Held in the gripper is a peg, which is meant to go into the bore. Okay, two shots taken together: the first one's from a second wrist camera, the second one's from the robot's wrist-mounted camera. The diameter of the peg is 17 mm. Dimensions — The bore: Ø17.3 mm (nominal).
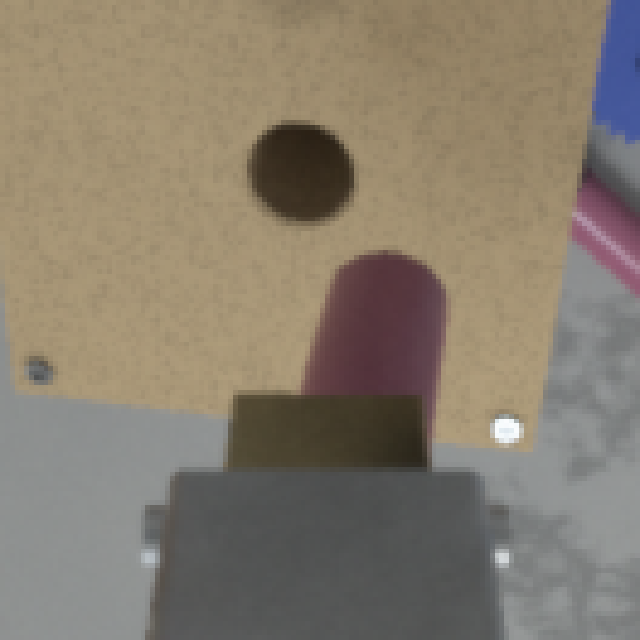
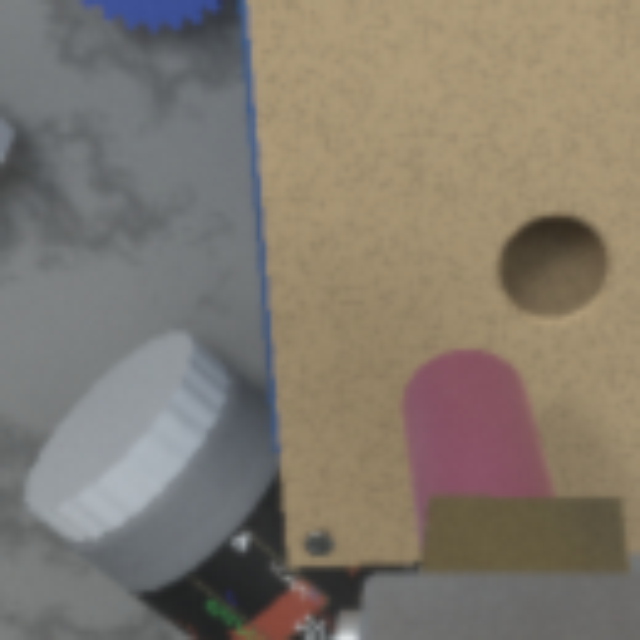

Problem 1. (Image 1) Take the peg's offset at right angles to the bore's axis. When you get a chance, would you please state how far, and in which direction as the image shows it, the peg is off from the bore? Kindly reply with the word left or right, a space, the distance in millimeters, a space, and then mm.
right 17.6 mm
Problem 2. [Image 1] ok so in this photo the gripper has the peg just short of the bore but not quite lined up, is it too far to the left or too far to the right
too far to the right
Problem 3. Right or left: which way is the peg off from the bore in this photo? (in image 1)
It's off to the right.
